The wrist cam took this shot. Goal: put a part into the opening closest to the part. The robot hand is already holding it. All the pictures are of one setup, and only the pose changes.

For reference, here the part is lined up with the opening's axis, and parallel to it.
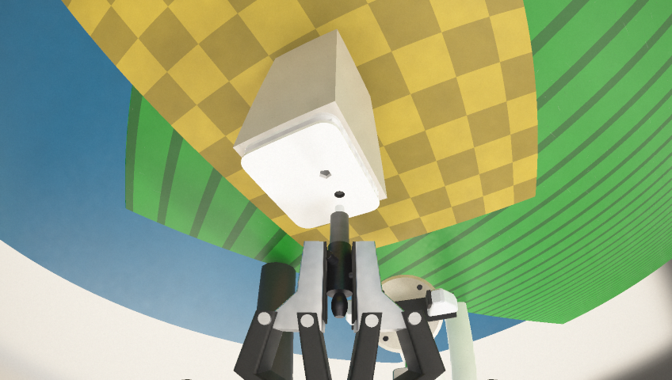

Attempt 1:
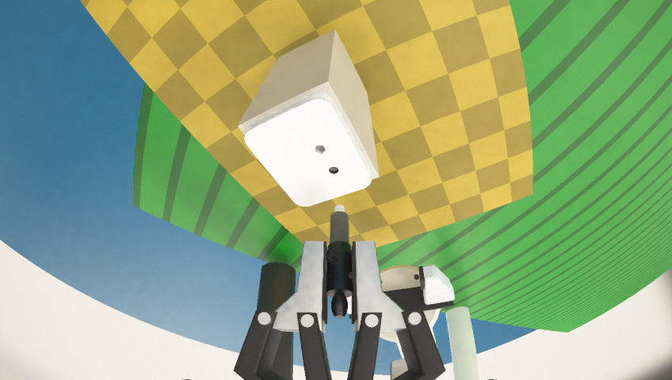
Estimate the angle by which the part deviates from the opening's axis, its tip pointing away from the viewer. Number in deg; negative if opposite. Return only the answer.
-3
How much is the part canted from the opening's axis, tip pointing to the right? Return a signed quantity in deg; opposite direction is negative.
-1
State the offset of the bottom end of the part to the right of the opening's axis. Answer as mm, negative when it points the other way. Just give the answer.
3.5
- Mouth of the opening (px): (333, 170)
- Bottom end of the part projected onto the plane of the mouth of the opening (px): (340, 172)
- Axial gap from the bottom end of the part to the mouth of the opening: 25.2 mm

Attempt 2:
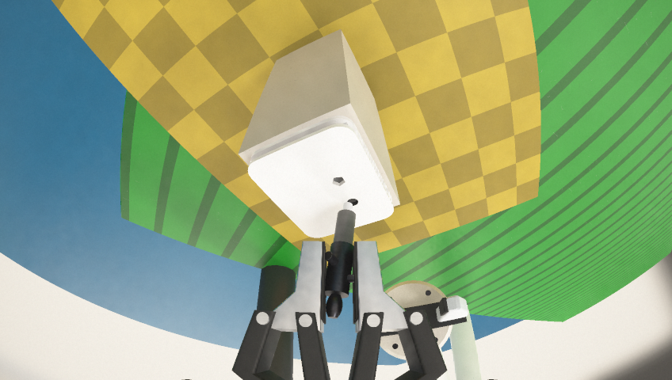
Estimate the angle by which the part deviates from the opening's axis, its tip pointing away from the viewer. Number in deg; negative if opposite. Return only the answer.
-5
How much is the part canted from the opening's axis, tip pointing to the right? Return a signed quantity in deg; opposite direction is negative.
9
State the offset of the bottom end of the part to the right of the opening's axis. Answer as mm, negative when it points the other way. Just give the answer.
-2.2
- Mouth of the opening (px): (352, 202)
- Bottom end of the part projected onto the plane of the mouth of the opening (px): (348, 203)
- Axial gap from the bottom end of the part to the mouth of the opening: 0.5 mm

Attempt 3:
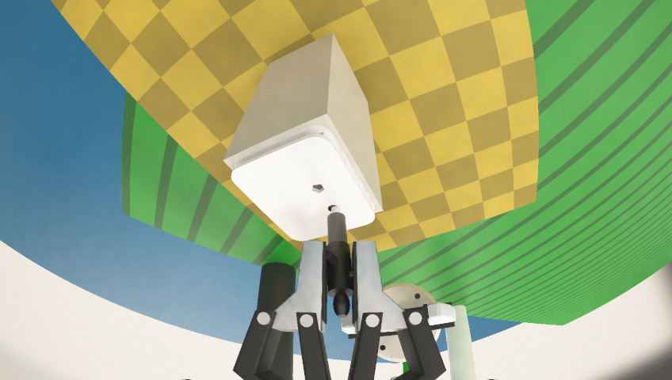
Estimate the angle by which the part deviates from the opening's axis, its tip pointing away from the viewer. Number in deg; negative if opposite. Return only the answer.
3
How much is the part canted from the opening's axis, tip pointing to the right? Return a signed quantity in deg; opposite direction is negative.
-3
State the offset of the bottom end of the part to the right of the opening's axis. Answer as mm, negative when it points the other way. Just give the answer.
1.2
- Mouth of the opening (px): (333, 208)
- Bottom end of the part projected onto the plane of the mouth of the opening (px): (335, 208)
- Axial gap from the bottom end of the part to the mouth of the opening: 0.3 mm

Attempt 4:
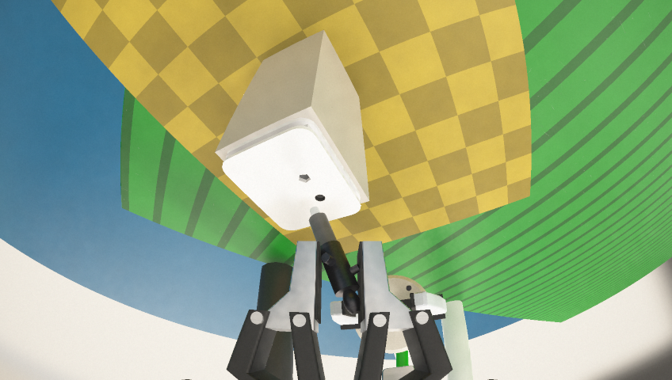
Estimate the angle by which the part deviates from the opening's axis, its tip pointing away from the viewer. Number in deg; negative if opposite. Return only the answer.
2
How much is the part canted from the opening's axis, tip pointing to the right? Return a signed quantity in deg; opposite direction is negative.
-20
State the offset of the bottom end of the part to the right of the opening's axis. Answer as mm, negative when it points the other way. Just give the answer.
-2.5
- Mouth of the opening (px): (320, 197)
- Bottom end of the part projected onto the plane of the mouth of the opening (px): (315, 195)
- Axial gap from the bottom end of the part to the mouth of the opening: 8.8 mm
